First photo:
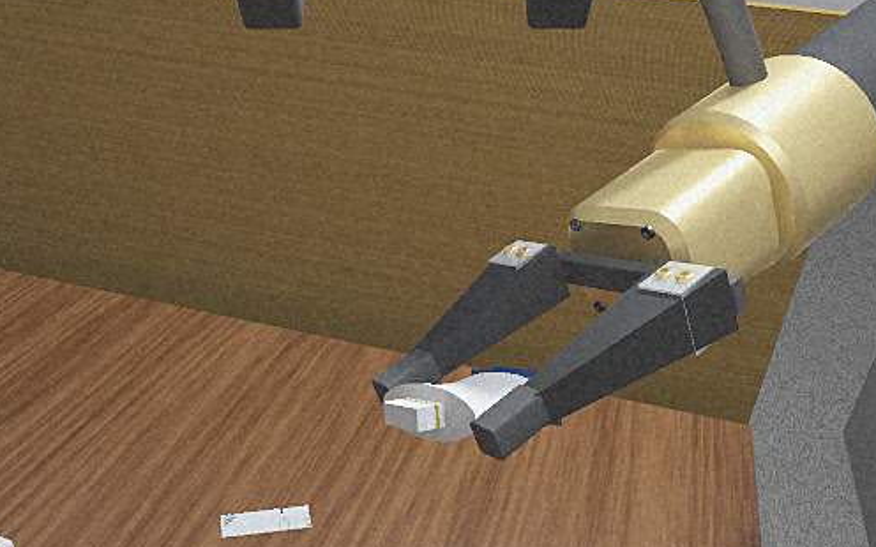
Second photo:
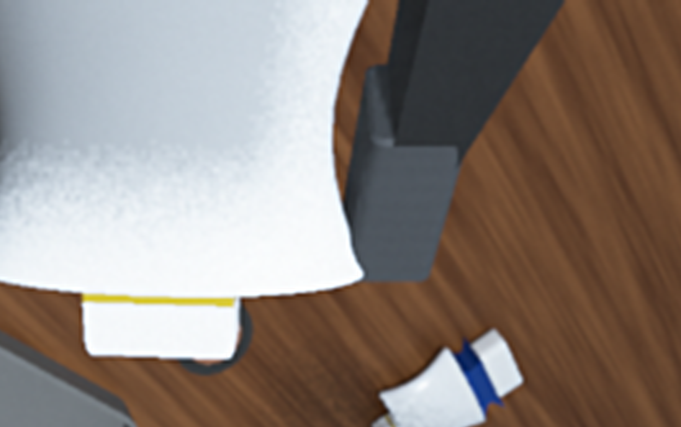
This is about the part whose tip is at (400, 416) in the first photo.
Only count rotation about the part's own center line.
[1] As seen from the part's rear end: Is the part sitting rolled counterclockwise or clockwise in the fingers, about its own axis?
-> Clockwise
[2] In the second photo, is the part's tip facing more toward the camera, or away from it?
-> Away
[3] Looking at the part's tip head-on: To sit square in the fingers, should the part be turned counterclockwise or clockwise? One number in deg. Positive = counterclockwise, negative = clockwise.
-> -8.2
